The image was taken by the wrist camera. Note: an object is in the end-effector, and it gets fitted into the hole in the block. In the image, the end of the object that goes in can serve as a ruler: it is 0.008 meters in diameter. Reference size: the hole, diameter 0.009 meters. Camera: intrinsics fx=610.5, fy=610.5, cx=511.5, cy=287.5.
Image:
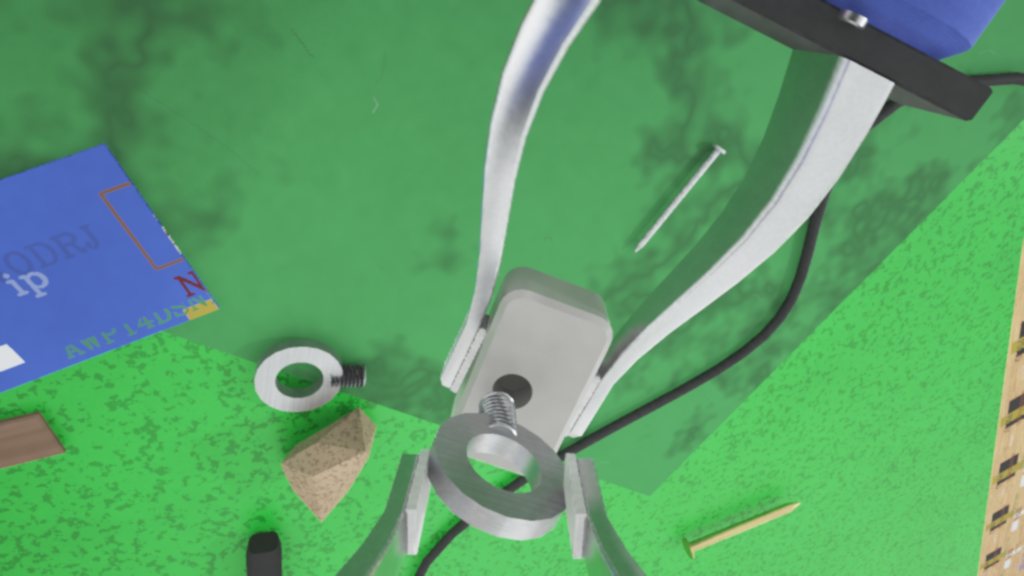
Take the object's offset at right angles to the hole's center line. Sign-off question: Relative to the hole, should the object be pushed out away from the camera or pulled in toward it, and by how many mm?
In toward the camera, 1.4 mm

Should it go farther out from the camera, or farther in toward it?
Farther in toward the camera, 1.4 mm.

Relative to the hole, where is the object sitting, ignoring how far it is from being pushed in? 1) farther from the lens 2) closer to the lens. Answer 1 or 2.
1

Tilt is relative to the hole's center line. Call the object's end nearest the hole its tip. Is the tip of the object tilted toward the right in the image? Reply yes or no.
no

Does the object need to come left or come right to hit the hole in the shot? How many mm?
Right, 3.1 mm

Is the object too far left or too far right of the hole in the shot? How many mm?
Left, 3.1 mm

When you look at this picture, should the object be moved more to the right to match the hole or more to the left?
right

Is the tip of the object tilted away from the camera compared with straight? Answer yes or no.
no

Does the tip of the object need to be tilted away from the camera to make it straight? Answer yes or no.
yes

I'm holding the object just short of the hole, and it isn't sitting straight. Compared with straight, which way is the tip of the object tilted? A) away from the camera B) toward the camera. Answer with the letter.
B
